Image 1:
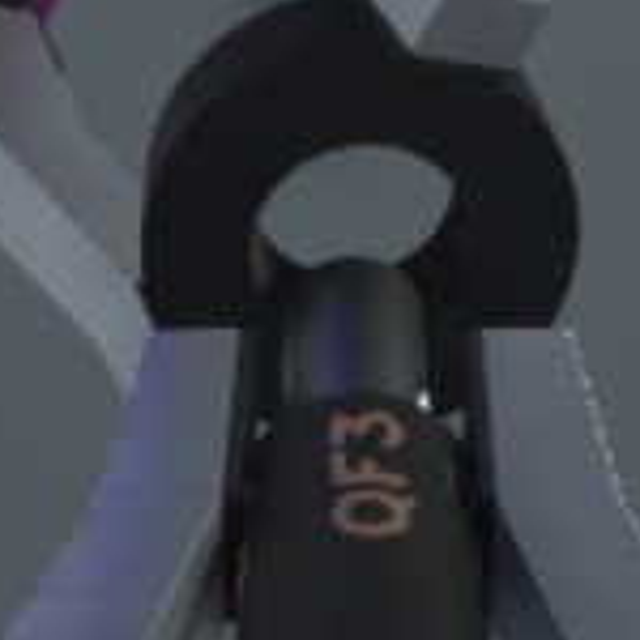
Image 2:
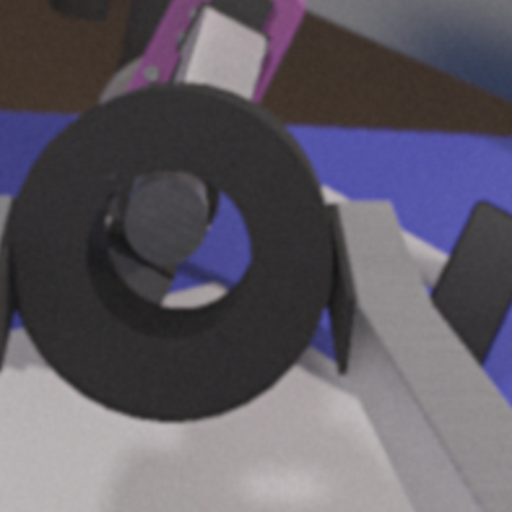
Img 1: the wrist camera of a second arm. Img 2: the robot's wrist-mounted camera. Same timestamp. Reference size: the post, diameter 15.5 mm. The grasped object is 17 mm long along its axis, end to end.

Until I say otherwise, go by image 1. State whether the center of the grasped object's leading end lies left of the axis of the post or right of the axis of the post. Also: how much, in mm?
right, 1.6 mm

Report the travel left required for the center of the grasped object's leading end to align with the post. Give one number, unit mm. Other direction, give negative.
1.6

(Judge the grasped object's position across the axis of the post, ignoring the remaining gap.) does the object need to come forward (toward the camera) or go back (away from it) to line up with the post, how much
back, 1.9 mm

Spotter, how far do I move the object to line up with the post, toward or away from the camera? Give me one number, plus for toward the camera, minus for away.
-1.9 mm

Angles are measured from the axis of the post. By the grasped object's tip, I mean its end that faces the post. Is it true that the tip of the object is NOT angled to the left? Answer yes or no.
yes

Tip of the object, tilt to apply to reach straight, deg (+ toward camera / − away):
-6°

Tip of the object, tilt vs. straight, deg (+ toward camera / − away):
6°
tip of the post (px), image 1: (352, 313)
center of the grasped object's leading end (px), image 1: (363, 247)
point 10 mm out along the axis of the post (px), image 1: (350, 261)
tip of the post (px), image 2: (166, 221)
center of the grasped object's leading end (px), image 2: (180, 230)
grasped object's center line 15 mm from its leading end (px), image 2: (169, 251)
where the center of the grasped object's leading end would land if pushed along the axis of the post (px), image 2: (180, 219)
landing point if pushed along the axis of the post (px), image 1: (365, 298)

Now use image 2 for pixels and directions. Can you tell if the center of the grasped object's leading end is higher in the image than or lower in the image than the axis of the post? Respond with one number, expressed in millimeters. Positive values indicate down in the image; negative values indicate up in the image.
-0.5

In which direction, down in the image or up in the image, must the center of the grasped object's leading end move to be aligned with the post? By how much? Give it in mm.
down, 0.5 mm
